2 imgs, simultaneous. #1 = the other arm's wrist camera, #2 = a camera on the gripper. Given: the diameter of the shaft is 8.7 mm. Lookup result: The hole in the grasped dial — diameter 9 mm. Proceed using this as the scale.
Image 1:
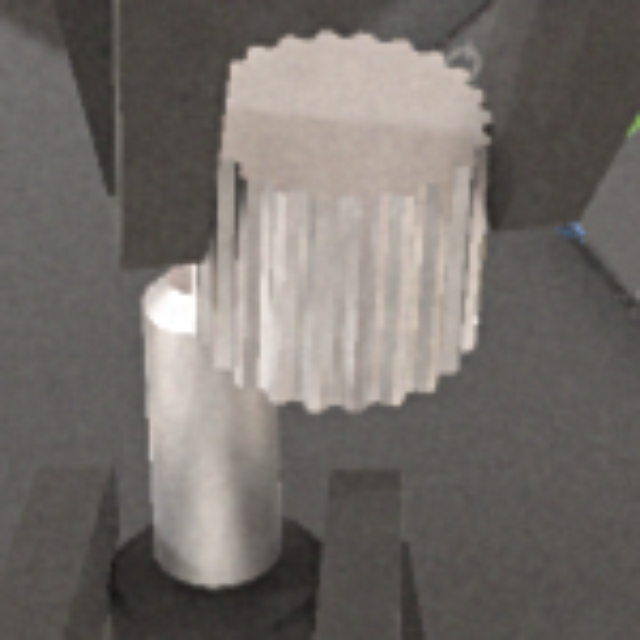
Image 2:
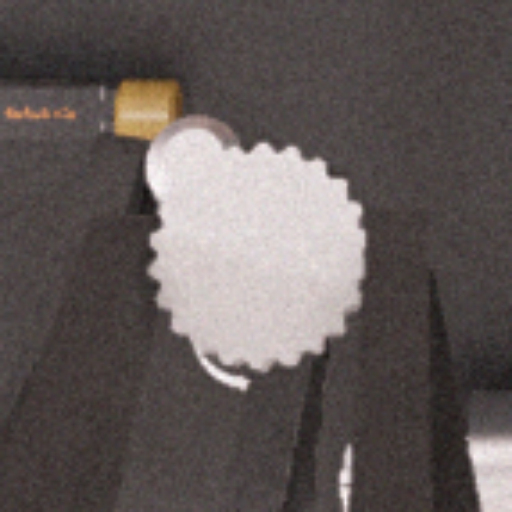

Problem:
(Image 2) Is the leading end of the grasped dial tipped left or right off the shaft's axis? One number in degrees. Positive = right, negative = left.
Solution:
-1.9
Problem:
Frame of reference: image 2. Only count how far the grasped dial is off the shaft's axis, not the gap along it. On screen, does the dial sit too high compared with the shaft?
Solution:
No
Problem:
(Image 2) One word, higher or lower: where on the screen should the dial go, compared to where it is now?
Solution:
higher
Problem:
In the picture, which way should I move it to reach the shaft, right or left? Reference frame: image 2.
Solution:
left
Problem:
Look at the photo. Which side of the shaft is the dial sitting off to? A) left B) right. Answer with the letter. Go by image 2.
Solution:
B
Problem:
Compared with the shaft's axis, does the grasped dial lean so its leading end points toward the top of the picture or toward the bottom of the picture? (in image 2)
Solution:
Up
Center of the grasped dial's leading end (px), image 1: (336, 317)
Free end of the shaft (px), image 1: (208, 277)
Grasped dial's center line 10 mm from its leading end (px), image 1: (342, 188)
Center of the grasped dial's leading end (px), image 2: (267, 264)
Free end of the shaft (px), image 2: (193, 158)
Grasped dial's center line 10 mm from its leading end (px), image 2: (262, 258)
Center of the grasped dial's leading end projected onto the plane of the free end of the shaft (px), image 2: (268, 269)
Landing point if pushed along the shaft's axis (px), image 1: (336, 347)
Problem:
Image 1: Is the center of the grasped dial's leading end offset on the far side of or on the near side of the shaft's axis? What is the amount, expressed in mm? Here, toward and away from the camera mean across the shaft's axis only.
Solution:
9.2 mm to the near side
